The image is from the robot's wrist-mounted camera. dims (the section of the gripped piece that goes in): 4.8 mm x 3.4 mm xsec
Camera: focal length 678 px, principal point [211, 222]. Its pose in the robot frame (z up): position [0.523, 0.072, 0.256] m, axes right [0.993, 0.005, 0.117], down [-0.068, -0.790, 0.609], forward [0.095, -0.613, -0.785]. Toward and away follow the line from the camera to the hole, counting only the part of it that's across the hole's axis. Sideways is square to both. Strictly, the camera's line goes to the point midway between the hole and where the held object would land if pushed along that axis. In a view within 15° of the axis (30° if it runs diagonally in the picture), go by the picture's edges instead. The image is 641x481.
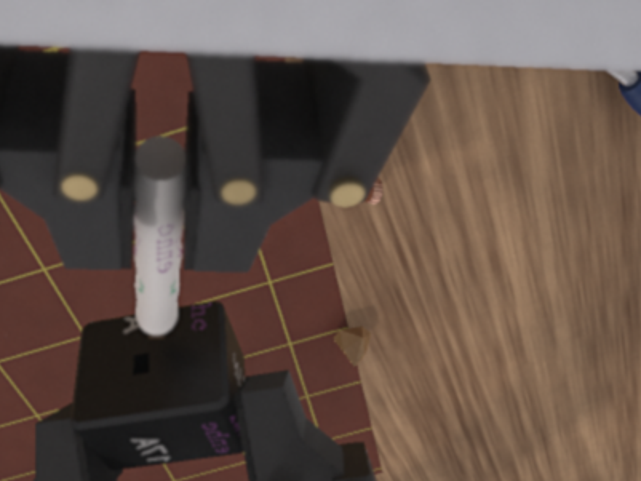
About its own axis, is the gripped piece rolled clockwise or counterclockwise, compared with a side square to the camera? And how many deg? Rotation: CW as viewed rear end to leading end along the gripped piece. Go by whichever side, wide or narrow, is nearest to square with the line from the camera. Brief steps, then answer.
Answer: Across its leading end, its midline runs from [150, 331] to [162, 331]
Square to the camera, that would run from [150, 331] to [162, 331]
So it's rolled about 0°
Final answer: 0°
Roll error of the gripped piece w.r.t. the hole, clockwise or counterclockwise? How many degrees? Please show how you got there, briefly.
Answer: Across its leading end, its midline runs from [150, 331] to [162, 331]
Matched to the hole, that would run from [150, 331] to [162, 331]
So it's rolled about 0°
Final answer: 0°
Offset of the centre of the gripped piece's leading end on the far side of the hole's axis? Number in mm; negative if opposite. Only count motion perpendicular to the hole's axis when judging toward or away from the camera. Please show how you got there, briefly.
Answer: Leading end at [156, 331], hole at [141, 363]
Gap along the axis ≈ 4.2 mm
Pushed straight in, it lands at [161, 341]
Its miss has a component of 8.6 px farther from the camera
Scale that way ≈ 3.62 px/mm
Offset = 8.6 / 3.62 = 2.4 mm
Final answer: 2.4
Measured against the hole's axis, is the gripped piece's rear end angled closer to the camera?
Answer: Yes
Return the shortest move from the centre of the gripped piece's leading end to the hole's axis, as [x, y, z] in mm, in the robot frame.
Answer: [-4.9, -1.9, 4.4]
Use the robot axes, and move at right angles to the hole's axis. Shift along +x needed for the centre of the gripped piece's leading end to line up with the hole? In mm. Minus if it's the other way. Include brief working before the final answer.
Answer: Move right ≈ -6.4 mm, along [0.90, 0.29, -0.34]
Move farther from the camera ≈ -2.4 mm, along [-0.36, 0.03, -0.93]
x: -6.4 × 0.9 + -2.4 × -0.36 = -4.9 mm
Final answer: -4.9
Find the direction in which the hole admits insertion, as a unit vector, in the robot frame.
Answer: [0.26, -0.96, -0.13]
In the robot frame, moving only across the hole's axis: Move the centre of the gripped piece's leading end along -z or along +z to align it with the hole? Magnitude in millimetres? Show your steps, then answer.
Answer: Move right ≈ -6.4 mm, along [0.90, 0.29, -0.34]
Move farther from the camera ≈ -2.4 mm, along [-0.36, 0.03, -0.93]
z: -6.4 × -0.34 + -2.4 × -0.93 = 4.4 mm
Final answer: 4.4 mm +z
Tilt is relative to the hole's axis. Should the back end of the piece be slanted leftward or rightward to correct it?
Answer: It should be slanted leftward.
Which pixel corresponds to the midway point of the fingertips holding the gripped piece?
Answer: [159, 218]
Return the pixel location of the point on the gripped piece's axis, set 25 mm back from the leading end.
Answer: [158, 262]
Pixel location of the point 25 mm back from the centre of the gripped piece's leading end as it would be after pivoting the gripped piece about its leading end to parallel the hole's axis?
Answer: [117, 261]
